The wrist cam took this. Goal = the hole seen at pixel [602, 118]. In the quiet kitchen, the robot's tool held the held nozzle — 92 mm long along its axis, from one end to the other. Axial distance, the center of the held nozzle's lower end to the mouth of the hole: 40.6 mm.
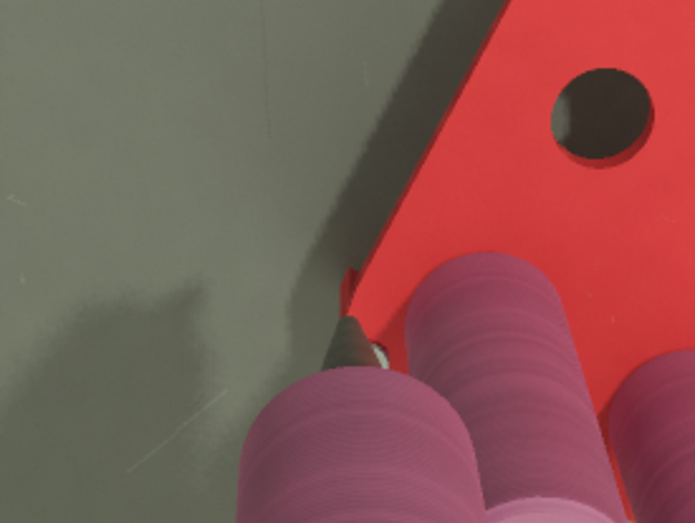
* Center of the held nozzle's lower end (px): (348, 326)
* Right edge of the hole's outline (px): (653, 106)
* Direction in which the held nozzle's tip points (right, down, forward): [-0.04, -0.46, 0.89]
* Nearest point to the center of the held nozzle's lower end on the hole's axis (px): (660, 244)
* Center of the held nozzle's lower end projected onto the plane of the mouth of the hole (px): (344, 188)
